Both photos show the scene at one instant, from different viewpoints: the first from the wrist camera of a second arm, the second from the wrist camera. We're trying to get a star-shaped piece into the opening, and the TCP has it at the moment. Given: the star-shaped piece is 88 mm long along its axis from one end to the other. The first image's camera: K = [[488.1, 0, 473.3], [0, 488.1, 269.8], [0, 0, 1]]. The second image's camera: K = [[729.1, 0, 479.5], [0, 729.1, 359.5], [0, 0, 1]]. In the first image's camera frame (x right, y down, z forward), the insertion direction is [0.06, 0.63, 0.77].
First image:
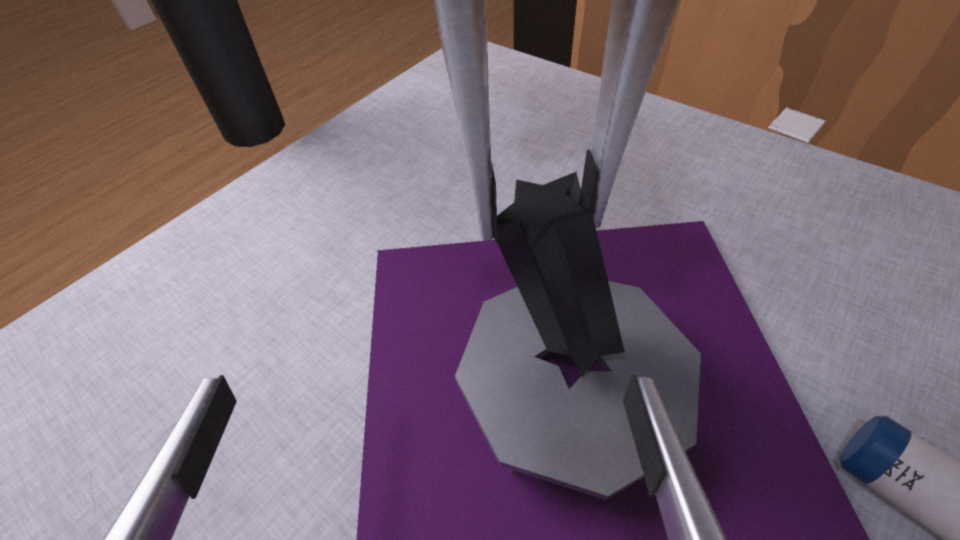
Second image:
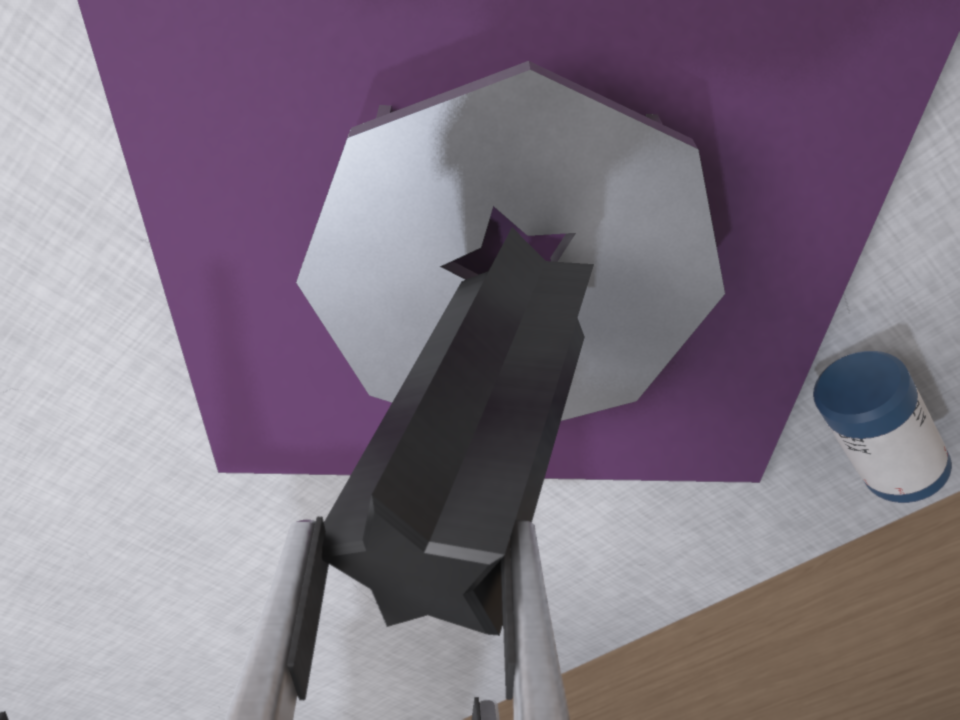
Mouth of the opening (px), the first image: (574, 353)
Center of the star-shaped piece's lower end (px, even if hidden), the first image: (586, 342)
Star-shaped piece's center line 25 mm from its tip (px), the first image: (575, 311)
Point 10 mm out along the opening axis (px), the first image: (576, 341)
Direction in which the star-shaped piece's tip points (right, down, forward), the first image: [0.34, 0.61, 0.72]
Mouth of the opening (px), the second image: (512, 268)
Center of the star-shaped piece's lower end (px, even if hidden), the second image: (532, 289)
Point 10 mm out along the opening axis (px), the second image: (514, 290)
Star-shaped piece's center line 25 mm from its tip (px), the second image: (507, 347)
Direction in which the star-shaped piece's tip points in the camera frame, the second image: [0.27, -0.59, 0.76]
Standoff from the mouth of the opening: 9.3 mm
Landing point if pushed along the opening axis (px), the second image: (529, 269)
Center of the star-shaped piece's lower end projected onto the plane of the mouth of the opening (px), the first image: (583, 352)

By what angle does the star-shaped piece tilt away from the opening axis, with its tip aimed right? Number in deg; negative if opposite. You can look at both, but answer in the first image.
15.9

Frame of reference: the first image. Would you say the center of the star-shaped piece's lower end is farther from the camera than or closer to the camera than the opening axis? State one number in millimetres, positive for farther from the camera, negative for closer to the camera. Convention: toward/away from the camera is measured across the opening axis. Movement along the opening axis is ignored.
1.7

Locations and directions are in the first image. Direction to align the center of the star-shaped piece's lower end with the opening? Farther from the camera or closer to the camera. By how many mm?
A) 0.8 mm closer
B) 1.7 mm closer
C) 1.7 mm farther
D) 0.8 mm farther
B

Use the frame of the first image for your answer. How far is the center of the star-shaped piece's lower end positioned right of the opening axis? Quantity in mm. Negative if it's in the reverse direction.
4.2

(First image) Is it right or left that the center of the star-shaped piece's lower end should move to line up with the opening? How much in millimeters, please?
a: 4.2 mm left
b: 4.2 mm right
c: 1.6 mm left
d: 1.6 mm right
a

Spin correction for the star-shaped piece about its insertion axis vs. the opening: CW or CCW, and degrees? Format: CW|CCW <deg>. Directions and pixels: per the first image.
CW 1.6

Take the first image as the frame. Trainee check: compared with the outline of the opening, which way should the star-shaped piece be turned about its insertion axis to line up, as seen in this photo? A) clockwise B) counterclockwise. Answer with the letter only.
A

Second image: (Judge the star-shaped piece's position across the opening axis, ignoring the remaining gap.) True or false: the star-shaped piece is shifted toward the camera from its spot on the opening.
False

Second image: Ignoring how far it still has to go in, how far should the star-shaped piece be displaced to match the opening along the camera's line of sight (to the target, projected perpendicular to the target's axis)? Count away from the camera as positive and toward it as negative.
-0.7 mm
